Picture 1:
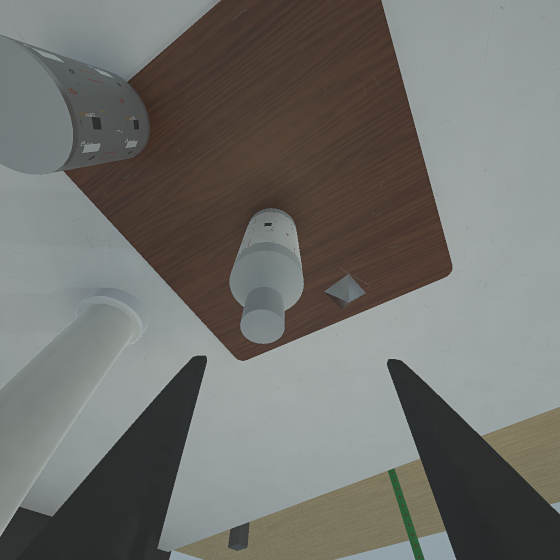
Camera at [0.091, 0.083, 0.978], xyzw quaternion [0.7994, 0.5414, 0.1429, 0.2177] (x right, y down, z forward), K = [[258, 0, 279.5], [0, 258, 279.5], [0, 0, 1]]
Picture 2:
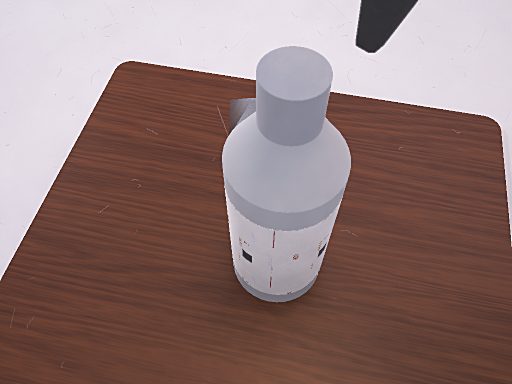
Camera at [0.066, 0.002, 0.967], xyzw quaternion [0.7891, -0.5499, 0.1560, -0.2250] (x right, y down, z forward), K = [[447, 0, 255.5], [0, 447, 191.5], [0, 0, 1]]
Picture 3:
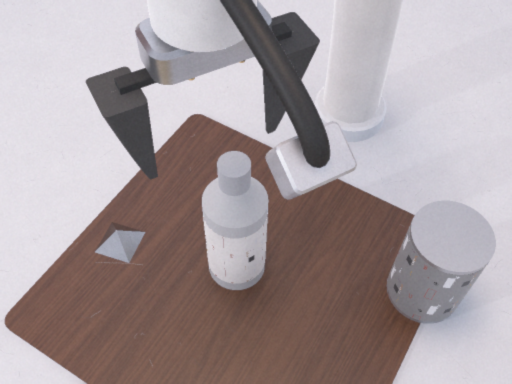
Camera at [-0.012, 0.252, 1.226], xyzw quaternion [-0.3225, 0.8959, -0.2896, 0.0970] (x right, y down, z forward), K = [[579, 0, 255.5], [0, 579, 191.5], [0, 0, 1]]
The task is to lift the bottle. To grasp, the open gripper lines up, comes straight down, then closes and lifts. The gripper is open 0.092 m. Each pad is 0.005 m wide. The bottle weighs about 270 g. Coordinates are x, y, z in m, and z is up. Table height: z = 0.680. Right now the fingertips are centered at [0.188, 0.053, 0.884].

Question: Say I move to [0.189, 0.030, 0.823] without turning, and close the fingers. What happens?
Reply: It's held firmly, and lifts cleanly.
